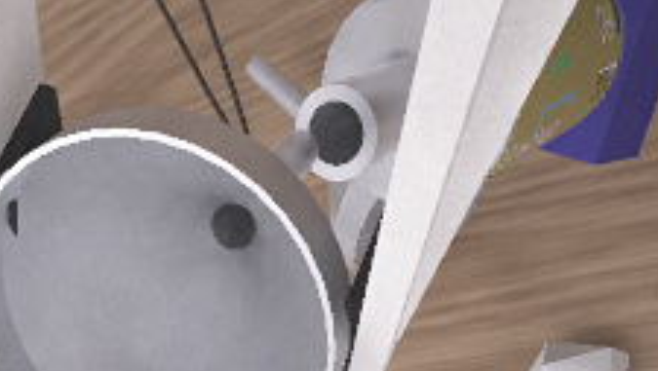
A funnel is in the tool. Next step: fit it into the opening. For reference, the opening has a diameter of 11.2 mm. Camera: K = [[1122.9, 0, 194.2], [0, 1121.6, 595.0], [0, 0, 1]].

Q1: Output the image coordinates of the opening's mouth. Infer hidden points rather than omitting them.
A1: (335, 133)
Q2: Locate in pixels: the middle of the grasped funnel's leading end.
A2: (299, 149)
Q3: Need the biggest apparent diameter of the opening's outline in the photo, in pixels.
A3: 66
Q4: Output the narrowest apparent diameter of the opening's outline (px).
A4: 55
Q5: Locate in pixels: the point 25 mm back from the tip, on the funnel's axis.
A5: (262, 193)
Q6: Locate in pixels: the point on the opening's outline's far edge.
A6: (310, 144)
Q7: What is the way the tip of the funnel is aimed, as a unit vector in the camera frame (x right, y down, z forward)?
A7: [0.32, -0.59, 0.74]
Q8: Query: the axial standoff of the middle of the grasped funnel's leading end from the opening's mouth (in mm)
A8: 4.3
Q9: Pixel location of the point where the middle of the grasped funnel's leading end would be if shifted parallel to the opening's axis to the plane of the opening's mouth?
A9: (311, 144)
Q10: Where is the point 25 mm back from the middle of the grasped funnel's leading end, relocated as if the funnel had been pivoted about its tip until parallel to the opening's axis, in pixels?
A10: (228, 180)
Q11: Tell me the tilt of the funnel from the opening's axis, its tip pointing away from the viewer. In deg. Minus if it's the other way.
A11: +11
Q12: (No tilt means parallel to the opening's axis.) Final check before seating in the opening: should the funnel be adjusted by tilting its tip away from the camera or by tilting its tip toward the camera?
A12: It should be adjusted by tilting its tip 11° toward the camera.
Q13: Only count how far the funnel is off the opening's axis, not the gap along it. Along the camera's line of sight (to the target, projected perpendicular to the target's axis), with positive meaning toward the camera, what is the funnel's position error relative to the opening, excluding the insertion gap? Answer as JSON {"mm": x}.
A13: {"mm": -5.4}
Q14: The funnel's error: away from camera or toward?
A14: Away from the camera.
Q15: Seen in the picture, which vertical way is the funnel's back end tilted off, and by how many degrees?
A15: Down, 9°
